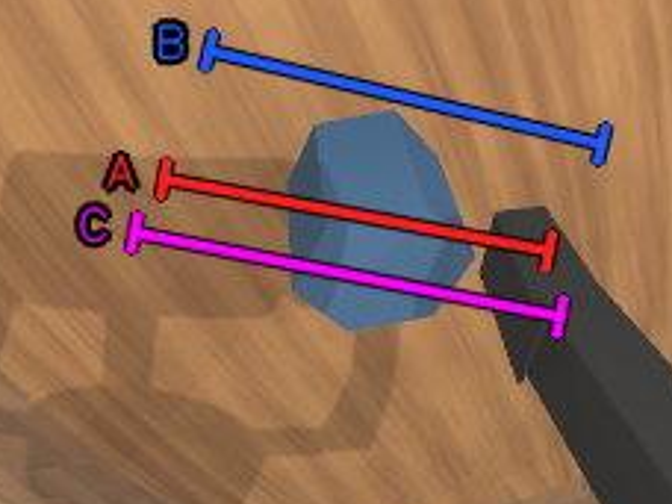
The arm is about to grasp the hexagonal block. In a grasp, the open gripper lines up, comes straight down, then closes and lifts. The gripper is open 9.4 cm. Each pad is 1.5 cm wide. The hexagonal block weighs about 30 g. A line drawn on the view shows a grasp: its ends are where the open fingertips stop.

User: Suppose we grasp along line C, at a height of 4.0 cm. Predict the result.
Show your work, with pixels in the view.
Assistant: Open fingertips: (134, 232) and (560, 316)
Way in: clear.
Between the pads: nothing. They close 0.4 cm short of it.
Answer: The fingers miss it, and close on air.
